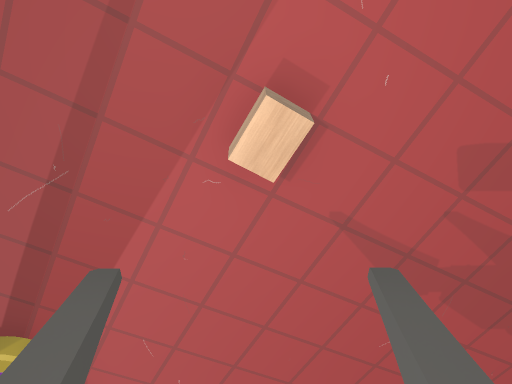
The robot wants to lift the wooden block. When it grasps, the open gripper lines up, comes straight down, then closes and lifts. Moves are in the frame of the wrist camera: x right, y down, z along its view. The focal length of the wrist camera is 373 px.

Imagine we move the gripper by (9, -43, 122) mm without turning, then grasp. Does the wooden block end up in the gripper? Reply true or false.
true

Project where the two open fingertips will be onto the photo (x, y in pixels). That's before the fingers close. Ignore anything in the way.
(210, 154) and (321, 155)
